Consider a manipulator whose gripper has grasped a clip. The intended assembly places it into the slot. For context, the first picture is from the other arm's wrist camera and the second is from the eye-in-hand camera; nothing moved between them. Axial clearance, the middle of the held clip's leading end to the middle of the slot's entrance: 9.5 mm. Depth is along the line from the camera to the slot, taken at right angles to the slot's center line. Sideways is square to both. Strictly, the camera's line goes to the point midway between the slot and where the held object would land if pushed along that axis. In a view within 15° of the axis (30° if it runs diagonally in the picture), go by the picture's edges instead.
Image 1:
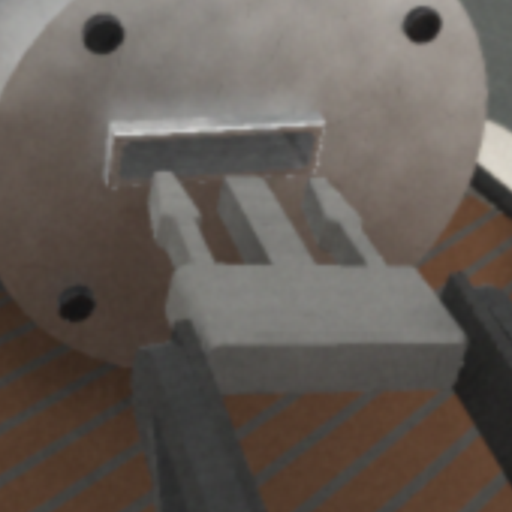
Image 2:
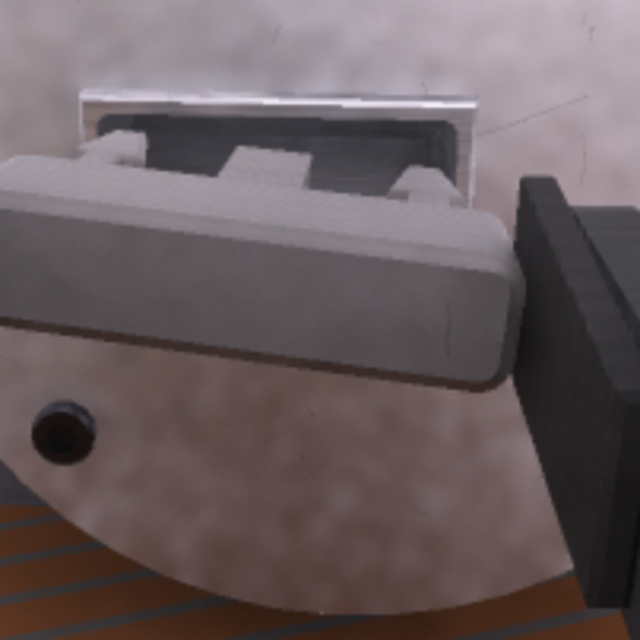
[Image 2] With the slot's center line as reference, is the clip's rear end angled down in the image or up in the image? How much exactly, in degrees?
4.8 degrees up
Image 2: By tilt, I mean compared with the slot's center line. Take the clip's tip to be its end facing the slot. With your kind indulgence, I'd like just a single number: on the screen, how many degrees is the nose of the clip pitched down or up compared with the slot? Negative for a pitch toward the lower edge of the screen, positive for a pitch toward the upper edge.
-4.8°
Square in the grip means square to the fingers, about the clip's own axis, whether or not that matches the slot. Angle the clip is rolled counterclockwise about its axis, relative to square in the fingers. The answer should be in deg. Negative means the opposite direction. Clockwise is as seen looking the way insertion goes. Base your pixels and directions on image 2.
-6.1
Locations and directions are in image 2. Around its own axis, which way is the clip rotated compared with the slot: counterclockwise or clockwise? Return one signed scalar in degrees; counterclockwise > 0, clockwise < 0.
-5.4
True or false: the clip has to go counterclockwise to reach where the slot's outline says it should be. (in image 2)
True.
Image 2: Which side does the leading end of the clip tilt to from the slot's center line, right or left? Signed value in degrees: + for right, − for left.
1.5
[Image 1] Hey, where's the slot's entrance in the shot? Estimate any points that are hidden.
[219, 155]
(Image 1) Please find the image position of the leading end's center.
[238, 191]
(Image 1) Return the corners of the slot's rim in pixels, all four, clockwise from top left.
[122, 142], [315, 131], [309, 167], [118, 180]
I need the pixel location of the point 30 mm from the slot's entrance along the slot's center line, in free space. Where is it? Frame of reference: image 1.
[283, 280]
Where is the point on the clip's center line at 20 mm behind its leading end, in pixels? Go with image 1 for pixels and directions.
[282, 268]
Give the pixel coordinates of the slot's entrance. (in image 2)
[274, 155]
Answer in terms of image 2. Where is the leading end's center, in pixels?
[271, 182]
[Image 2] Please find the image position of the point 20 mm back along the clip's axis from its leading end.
[251, 228]
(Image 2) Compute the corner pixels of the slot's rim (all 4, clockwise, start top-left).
[95, 113], [459, 120], [455, 198], [97, 188]
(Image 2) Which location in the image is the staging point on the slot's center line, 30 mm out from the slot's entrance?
[254, 250]
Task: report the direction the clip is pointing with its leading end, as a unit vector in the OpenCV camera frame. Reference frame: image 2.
[0.14, -0.20, 0.97]
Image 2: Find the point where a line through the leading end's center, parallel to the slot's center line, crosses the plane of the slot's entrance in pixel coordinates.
[277, 156]
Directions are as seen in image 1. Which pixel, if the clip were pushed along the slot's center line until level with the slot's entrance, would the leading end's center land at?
[220, 156]
